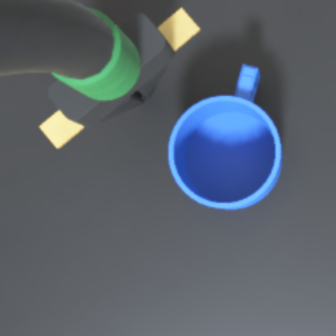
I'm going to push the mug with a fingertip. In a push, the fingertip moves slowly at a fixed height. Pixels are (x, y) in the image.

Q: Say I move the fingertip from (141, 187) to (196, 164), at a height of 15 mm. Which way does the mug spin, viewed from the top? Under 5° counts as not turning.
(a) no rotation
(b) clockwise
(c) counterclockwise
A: a
